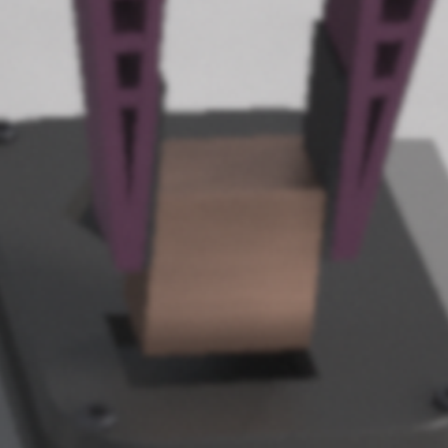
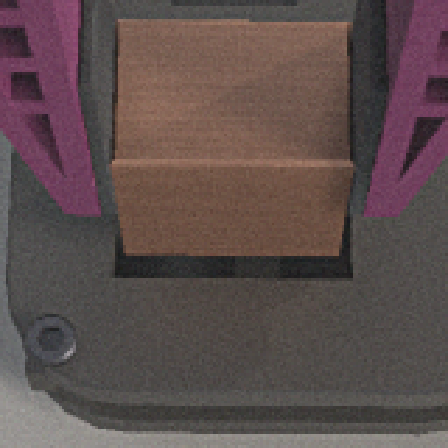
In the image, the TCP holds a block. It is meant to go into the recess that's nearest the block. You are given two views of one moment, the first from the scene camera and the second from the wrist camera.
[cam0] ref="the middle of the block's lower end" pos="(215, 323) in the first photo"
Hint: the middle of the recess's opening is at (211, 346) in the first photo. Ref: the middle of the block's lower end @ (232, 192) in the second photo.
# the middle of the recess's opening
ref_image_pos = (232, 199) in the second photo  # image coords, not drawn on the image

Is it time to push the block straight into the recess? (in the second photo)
Yes. It's lined up and straight, so slide it straight in.
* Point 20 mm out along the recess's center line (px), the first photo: (222, 223)
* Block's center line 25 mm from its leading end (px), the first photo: (229, 167)
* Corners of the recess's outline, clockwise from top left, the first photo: (103, 314), (290, 305), (321, 379), (129, 388)
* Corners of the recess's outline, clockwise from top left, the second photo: (115, 120), (349, 122), (352, 279), (110, 277)
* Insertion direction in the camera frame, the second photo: [-0.01, 0.30, 0.95]
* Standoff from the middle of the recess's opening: 4 mm
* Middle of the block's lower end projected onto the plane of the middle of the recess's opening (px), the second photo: (232, 206)
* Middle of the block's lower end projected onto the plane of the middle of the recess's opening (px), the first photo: (212, 350)
